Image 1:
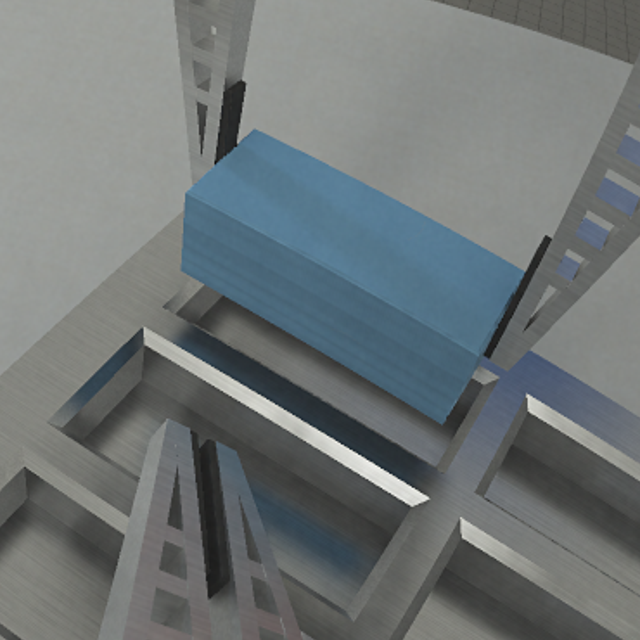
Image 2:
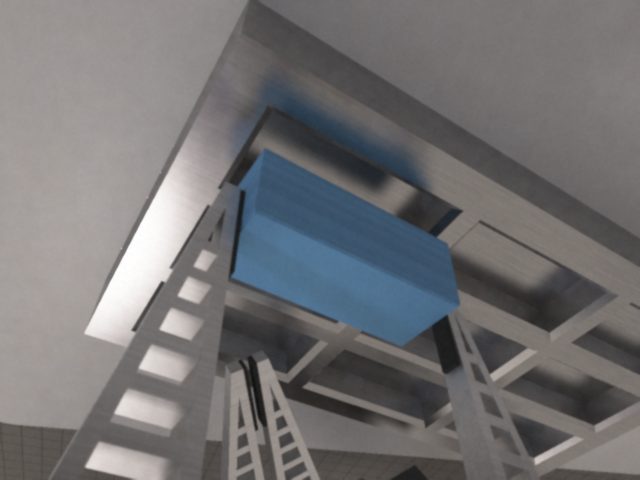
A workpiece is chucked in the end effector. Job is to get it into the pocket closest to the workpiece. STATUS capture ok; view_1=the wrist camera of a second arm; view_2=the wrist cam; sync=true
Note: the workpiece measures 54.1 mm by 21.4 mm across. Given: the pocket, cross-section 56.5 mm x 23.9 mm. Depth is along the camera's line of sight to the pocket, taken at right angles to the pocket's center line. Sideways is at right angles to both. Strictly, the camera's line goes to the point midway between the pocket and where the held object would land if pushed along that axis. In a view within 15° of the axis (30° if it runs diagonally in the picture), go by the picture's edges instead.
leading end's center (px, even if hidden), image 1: [337, 308]
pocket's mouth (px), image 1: [335, 341]
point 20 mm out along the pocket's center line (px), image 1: [360, 266]
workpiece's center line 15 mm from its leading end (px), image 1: [352, 252]
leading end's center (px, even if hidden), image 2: [338, 224]
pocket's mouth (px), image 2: [343, 199]
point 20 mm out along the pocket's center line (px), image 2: [348, 250]
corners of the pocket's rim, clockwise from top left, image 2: [272, 115], [453, 212], [399, 266], [227, 186]
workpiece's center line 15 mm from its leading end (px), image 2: [338, 269]
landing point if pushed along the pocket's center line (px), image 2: [336, 201]
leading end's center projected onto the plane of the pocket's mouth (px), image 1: [326, 342]
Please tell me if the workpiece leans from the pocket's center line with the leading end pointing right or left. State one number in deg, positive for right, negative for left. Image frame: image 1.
+1.4
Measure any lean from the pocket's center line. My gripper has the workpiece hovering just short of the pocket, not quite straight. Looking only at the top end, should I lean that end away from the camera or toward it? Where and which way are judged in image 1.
Away from the camera.
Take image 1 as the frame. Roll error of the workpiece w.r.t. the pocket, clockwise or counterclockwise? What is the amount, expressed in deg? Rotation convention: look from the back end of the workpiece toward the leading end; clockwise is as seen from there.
0.7 deg clockwise
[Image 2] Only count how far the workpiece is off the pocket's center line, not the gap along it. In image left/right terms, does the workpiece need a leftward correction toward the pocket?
No
